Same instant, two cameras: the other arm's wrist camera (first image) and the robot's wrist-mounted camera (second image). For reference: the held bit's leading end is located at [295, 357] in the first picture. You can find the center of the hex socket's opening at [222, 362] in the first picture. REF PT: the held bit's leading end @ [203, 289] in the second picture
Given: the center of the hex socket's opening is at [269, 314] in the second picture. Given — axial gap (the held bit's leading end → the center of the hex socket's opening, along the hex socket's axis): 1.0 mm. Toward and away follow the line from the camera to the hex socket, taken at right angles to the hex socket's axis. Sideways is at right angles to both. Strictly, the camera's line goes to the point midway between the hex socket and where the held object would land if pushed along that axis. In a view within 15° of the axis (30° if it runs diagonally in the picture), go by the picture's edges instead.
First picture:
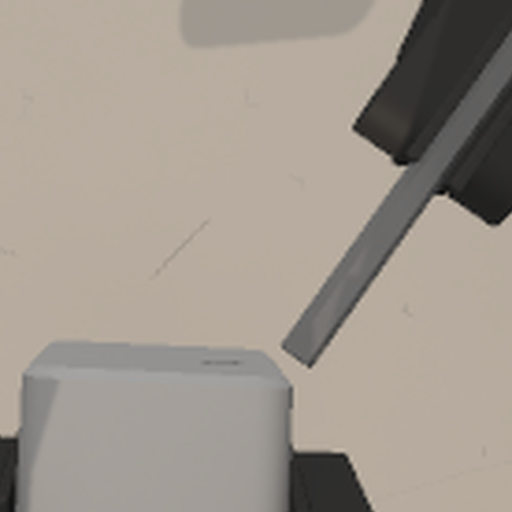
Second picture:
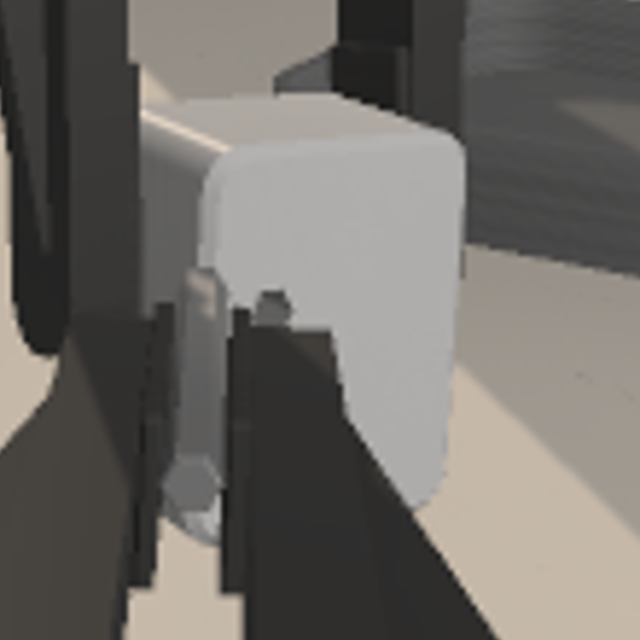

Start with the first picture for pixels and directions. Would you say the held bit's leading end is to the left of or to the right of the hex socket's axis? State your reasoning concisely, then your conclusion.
Tip at [295, 357], hex socket at [222, 362]
Gap along the axis ≈ 1.0 mm
Pushed straight in, it lands at [294, 368]
Its miss has a component of 72.4 px to the right
Scale that way ≈ 10.61 px/mm
Offset = 72.4 / 10.61 = 6.8 mm
So: right
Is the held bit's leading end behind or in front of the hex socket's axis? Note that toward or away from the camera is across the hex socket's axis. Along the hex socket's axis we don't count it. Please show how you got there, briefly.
The first picture: tip at [295, 357], hex socket at [222, 362]
The second picture: tip at [203, 289], hex socket at [269, 314]
Let g be the gap along the axis, d the offset away from the first picture's camera, and s the offset to the right in the first picture
s ≈ 6.8 mm
In the first picture it looks 0.8 mm out along the axis: 1.0 g + 0.09 d = 0.8
In the second picture it looks 0.5 mm across the axis (down is positive): 0.92 d + 0.4 s = 0.5
Solving: g = 1.0 mm, d = -2.4 mm
So: in front
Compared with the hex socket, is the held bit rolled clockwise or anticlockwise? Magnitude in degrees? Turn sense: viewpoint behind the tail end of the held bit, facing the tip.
Can't tell exactly from this view: somewhere between 8° clockwise and 20° anticlockwise. I'd look again from closer, or from another side.
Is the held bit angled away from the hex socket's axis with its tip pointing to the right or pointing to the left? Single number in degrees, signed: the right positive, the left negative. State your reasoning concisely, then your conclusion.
Tip at [295, 357]
30 mm back along its center line: [478, 99]
If it were straight, that would be at [306, 42]
The difference has a component of 174.5 px to the right
At about 10.7 px/mm, that's 174.5 / 10.7 = 16.3 mm
Its tail end leans asin(16.3 / 30) = 33° that way, so its tip points to the left
So: -33
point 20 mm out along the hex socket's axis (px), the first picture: [230, 155]
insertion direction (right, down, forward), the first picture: [-0.04, 1.00, -0.06]
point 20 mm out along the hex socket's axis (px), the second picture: [435, 399]
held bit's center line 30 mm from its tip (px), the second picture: [194, 428]
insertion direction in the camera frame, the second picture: [-0.50, -0.10, 0.86]
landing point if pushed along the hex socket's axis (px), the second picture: [195, 285]
